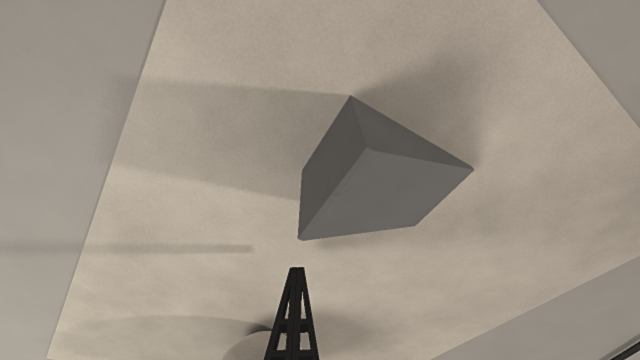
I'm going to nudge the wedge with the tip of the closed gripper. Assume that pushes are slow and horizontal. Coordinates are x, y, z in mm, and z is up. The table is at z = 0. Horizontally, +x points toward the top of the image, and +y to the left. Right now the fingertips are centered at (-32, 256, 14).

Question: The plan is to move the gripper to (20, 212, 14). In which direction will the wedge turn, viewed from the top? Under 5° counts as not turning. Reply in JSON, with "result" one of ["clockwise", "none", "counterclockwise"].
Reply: {"result": "counterclockwise"}
